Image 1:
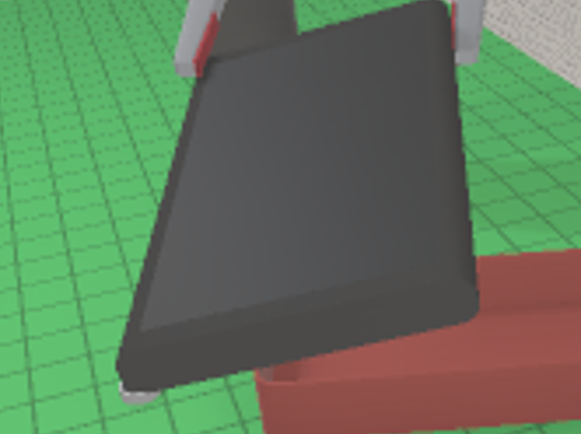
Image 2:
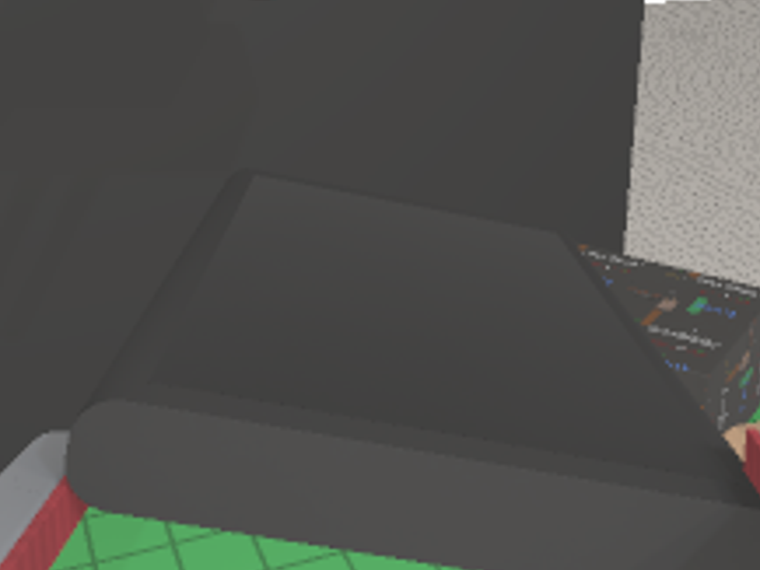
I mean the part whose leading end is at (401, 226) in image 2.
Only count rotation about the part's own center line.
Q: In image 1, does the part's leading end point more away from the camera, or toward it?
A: Toward
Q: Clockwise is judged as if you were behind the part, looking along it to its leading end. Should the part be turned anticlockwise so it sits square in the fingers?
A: Yes
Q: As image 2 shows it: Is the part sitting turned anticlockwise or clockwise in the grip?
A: Clockwise
